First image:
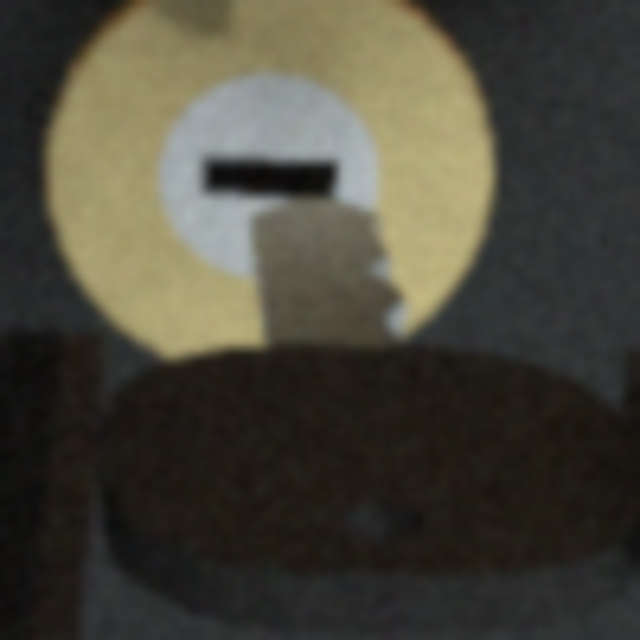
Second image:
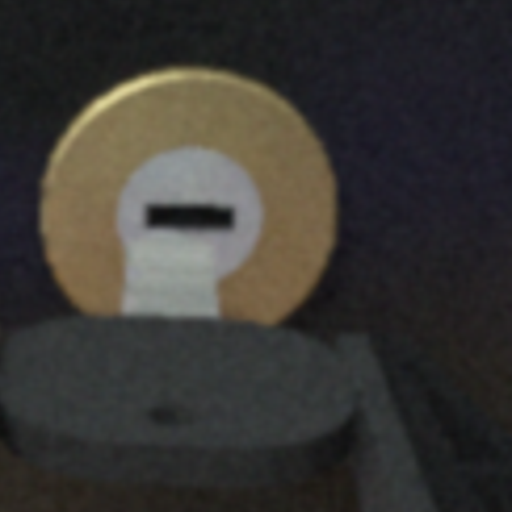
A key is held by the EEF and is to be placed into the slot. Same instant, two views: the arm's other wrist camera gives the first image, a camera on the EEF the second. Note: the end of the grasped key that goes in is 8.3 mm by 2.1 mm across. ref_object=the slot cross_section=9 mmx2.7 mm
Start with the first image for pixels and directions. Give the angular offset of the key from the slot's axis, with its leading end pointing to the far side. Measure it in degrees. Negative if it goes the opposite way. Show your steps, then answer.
Leading end at (314, 213)
50 mm back along its center line: (391, 588)
If it were straight, that would be at (349, 601)
The difference has a component of 9.9 px to the near side
At about 18.64 px/mm, that's 9.9 / 18.64 = 0.5 mm
Its rear end leans asin(0.5 / 50) = 1° that way, so its leading end points to the far side
Answer: 1

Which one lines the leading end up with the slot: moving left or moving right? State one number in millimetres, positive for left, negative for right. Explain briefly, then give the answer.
Leading end at (314, 213), slot at (269, 177)
Gap along the axis ≈ 7.6 mm
Pushed straight in, it lands at (310, 170)
Its miss has a component of 41.7 px right
Scale that way ≈ 15.33 px/mm
Offset = 41.7 / 15.33 = 2.7 mm
Answer: 2.7

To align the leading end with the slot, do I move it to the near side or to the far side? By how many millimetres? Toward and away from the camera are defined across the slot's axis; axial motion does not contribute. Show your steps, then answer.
The first image: leading end at (314, 213), slot at (269, 177)
The second image: leading end at (166, 244), slot at (189, 217)
Let g be the gap along the axis, d the offset away from the first image's camera, and s the offset to the right in the first image
s ≈ 2.7 mm
In the first image it looks 2.4 mm out along the axis: 0.36 g + 0.93 d - 0.02 s = 2.4
In the second image it looks 2.1 mm out along the axis: 0.29 g - 0.95 d - 0.15 s = 2.1
Solving: g = 7.6 mm, d = -0.3 mm
Answer: Far side, 0.3 mm

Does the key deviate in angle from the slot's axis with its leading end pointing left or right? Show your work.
Leading end at (314, 213)
50 mm back along its center line: (391, 588)
If it were straight, that would be at (349, 601)
The difference has a component of 43.3 px right
At about 21.13 px/mm, that's 43.3 / 21.13 = 2.0 mm
Its rear end leans asin(2.0 / 50) = 2° that way, so its leading end points left
Answer: Left
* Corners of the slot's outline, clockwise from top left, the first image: (201, 156), (338, 160), (336, 199), (200, 195)
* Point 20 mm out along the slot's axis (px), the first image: (275, 298)
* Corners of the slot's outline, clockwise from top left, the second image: (145, 202), (235, 205), (233, 231), (144, 229)
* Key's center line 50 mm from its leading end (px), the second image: (174, 456)
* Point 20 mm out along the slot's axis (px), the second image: (203, 279)
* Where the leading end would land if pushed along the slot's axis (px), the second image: (162, 222)

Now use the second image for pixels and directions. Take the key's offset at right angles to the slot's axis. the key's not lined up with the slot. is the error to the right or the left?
to the left

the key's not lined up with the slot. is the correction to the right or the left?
to the right
